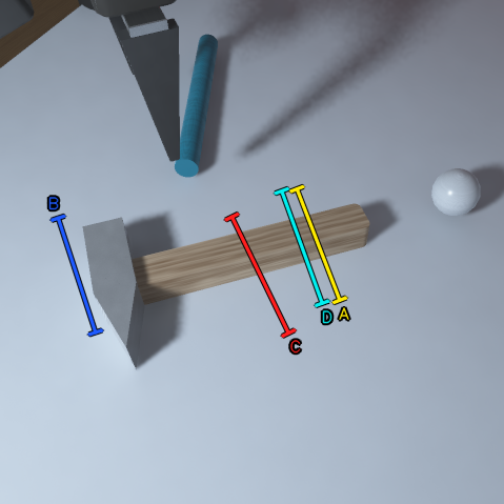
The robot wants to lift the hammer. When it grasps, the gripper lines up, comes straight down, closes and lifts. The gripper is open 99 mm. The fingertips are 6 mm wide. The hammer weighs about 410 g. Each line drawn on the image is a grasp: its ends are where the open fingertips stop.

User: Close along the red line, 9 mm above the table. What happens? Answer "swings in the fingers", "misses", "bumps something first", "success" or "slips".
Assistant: swings in the fingers
